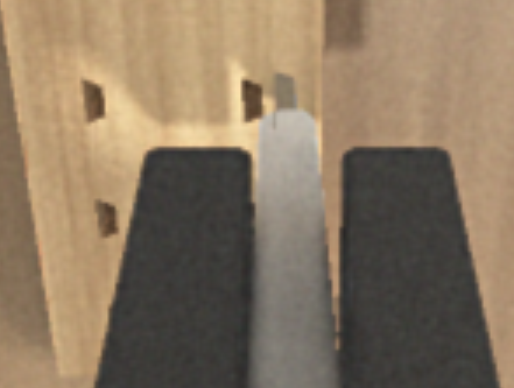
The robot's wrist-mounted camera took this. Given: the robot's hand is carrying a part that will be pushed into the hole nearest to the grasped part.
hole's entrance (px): (252, 101)
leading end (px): (286, 92)
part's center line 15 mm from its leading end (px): (290, 213)
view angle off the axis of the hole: 44 degrees
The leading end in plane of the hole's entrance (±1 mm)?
yes
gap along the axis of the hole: 0.2 mm
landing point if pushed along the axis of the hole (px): (286, 90)
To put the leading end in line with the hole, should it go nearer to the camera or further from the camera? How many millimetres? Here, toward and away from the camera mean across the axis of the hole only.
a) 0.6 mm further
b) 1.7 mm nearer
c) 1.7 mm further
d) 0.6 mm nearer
c
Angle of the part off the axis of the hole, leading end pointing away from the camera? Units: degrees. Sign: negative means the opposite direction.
+1
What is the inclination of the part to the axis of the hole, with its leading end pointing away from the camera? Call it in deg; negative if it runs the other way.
+1
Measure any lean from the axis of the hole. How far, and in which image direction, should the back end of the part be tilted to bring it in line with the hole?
2° to the left
